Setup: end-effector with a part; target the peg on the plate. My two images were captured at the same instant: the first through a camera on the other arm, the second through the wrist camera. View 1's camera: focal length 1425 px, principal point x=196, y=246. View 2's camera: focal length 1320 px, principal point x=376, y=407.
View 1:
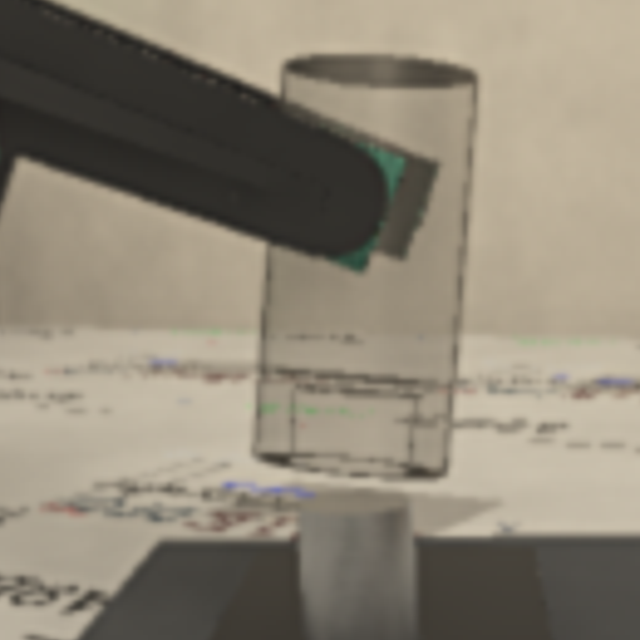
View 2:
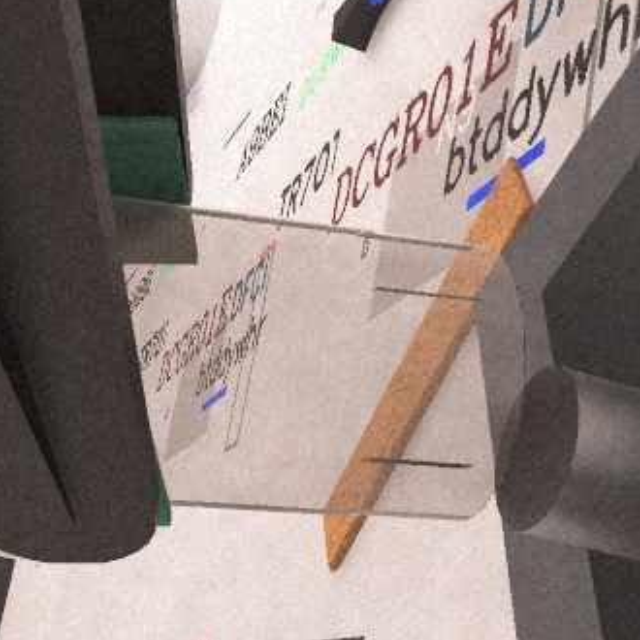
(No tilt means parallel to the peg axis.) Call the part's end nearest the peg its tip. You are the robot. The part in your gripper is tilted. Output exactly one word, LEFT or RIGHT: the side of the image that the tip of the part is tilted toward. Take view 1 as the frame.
LEFT

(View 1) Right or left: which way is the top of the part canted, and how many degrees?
Right, 8 degrees

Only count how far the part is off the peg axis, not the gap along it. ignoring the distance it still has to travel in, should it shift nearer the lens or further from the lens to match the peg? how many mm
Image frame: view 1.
further from the lens, 7 mm

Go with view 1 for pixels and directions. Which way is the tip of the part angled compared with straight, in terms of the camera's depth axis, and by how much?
Toward the camera, 5°

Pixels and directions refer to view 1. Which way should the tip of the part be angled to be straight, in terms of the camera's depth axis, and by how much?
Away from the camera, 5°
